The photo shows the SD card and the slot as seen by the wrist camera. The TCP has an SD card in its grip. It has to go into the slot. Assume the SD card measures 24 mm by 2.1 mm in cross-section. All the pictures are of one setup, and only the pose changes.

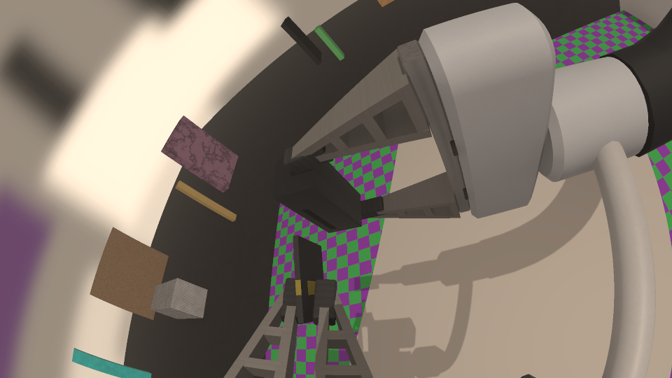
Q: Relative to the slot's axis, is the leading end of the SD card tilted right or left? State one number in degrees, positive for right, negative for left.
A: -5.3

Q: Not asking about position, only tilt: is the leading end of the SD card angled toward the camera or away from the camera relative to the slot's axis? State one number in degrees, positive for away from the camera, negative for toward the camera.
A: -5.8

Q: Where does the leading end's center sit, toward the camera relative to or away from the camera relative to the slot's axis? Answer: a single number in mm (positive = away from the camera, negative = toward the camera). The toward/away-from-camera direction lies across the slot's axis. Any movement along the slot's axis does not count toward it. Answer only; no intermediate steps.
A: -7.0

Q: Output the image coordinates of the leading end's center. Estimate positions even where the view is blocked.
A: [308, 241]

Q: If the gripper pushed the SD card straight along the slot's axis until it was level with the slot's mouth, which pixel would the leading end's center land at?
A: [309, 213]

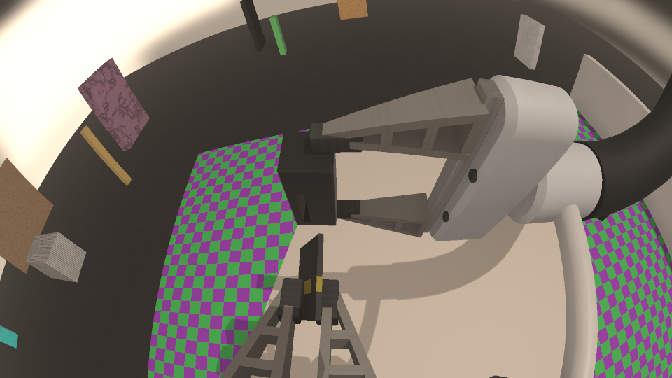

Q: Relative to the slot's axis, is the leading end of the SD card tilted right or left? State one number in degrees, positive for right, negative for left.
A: -0.4

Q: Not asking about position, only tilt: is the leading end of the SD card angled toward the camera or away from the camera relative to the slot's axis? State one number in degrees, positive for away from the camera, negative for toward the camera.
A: -2.2

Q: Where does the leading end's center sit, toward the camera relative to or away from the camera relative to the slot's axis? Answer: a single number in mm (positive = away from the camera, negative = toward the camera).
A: 6.3

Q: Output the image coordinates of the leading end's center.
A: [310, 241]

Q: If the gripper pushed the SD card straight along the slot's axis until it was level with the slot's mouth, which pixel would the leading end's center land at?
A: [312, 216]

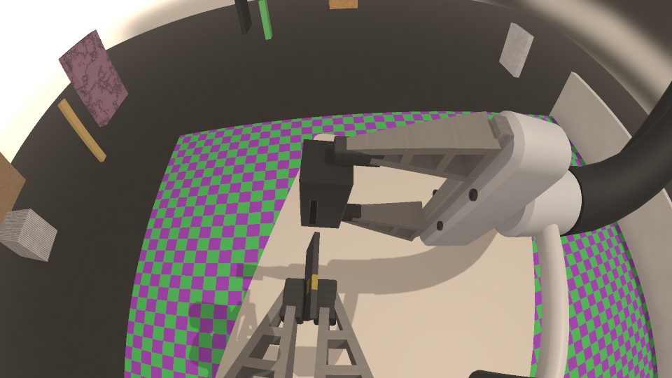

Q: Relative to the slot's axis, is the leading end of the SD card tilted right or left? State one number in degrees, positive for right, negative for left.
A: 0.0

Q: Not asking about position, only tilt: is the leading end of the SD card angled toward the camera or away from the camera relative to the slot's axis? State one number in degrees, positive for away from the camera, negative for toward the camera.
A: 3.0

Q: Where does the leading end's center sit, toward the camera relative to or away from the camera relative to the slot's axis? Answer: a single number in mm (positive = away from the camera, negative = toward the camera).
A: 2.3

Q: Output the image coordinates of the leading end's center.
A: [312, 242]

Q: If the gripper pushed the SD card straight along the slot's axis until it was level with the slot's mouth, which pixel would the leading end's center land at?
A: [314, 215]

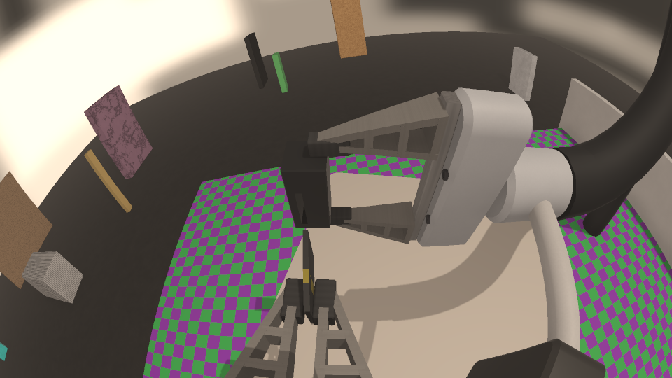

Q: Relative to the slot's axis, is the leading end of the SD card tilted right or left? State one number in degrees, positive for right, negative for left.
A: -5.3

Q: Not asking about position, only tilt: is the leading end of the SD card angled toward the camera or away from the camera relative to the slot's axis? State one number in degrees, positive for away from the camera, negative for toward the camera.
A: 0.8

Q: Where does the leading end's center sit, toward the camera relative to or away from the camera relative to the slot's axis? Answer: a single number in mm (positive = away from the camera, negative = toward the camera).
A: -3.0

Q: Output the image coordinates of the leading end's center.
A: [308, 244]

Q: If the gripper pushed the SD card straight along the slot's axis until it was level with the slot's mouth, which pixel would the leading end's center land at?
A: [311, 207]

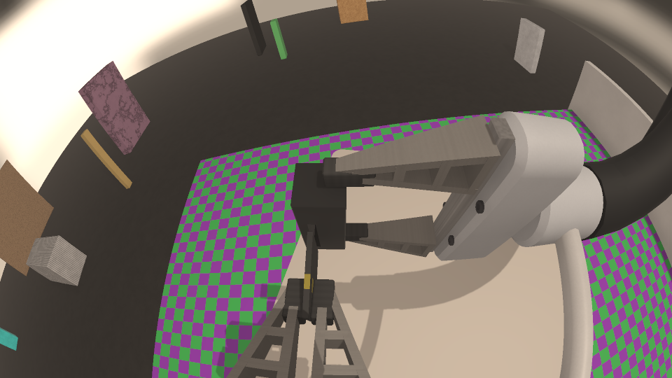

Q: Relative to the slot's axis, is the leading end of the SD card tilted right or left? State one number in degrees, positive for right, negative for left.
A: 0.0

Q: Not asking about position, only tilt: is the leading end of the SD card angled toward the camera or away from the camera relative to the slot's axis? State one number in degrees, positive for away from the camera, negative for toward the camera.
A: 0.0

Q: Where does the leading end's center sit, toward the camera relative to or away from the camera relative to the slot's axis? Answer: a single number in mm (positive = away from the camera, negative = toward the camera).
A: 0.3

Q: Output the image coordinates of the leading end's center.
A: [313, 242]

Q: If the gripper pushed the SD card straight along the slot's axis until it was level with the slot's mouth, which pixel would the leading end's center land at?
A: [313, 236]

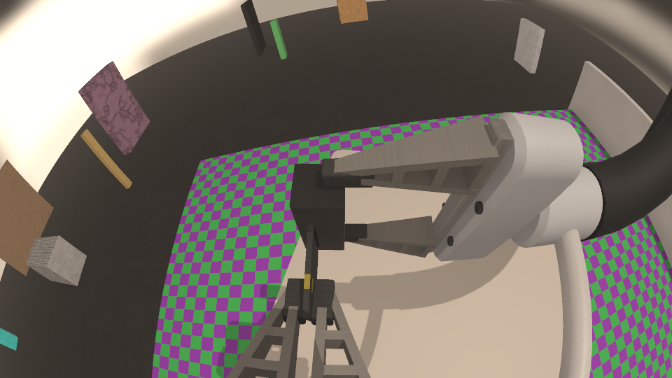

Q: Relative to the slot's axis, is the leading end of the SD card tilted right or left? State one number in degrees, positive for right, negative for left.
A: 0.0

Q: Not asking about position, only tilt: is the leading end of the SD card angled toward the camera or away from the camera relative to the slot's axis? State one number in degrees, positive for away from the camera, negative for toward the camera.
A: 0.0

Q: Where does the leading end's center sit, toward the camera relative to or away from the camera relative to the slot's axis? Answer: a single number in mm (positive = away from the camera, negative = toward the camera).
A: 0.0

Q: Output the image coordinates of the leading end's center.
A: [313, 242]

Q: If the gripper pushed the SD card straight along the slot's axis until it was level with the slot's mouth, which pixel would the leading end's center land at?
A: [313, 237]

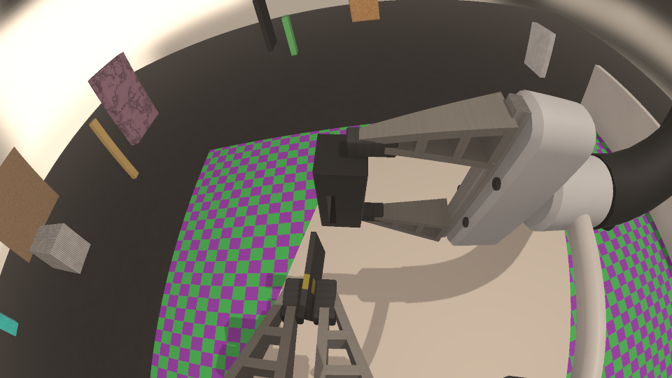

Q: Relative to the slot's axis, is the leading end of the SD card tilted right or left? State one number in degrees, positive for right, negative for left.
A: 2.8

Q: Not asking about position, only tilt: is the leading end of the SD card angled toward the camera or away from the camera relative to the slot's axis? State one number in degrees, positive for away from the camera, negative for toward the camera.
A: -0.6

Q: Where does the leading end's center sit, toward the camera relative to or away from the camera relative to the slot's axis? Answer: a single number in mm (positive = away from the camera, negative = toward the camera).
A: 5.3

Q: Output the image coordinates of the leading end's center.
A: [318, 242]

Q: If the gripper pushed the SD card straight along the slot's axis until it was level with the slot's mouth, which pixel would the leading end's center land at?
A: [321, 215]

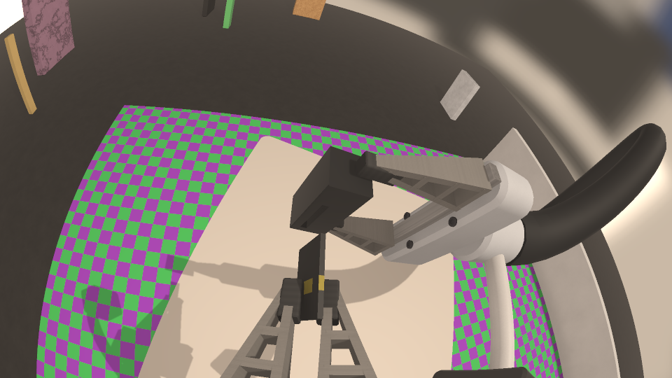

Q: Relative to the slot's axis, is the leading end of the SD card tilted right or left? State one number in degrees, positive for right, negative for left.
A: -0.1

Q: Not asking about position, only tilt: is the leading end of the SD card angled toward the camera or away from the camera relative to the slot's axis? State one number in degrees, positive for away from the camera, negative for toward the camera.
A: -0.1

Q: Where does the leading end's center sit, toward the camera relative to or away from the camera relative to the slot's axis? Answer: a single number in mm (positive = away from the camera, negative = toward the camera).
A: 0.0

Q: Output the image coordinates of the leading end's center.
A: [311, 242]

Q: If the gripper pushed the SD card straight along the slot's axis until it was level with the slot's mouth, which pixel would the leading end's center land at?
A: [312, 217]
